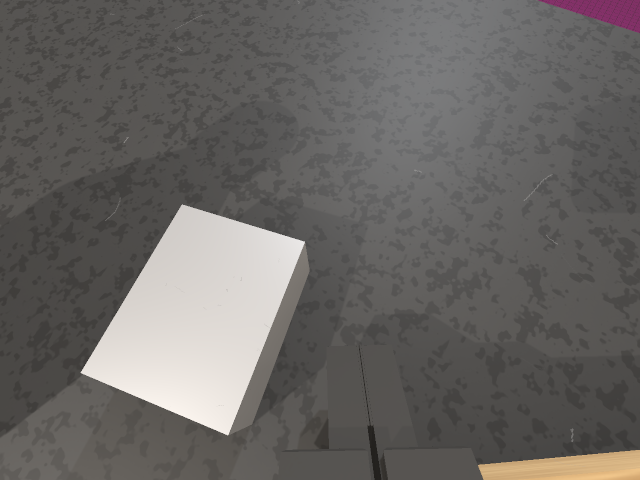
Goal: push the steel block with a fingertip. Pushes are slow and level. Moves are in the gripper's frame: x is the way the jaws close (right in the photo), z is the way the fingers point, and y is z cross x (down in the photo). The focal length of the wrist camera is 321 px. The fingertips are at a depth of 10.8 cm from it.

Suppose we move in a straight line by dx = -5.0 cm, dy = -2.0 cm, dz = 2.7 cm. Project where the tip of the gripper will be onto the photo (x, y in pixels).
[219, 272]

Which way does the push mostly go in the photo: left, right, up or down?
left

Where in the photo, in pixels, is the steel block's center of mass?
[216, 312]

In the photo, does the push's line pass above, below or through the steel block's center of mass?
Above it

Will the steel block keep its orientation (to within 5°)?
No
